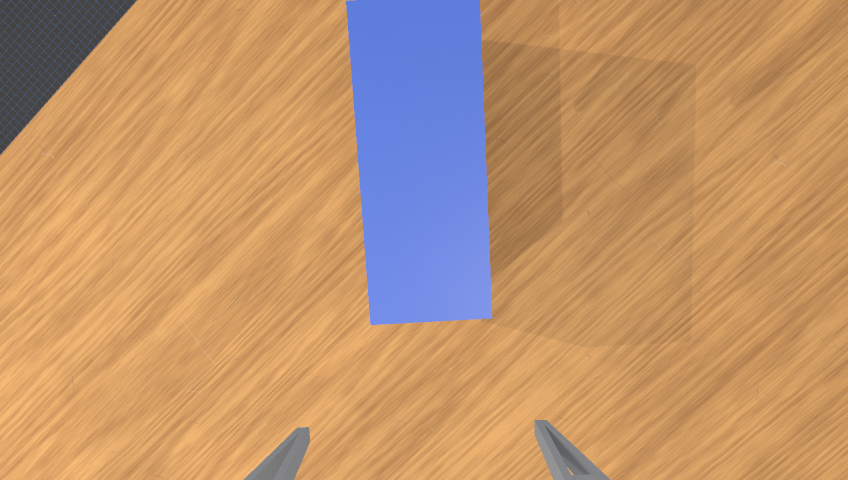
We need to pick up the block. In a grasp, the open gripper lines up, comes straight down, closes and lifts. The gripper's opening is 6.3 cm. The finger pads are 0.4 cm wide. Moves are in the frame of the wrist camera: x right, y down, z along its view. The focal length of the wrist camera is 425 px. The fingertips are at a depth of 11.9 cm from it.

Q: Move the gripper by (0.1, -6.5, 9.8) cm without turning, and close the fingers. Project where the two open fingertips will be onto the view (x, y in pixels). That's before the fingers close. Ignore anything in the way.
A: (362, 219) and (485, 215)

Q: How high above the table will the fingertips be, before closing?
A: 2.8 cm

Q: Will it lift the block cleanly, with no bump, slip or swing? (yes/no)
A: yes

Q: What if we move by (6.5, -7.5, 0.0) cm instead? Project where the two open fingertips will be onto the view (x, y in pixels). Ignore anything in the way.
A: (540, 165) and (766, 157)

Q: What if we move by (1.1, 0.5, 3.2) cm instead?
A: (363, 408) and (540, 402)

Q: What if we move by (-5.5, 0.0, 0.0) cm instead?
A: (115, 434) and (339, 427)

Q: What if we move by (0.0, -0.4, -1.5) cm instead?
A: (293, 446) and (550, 438)
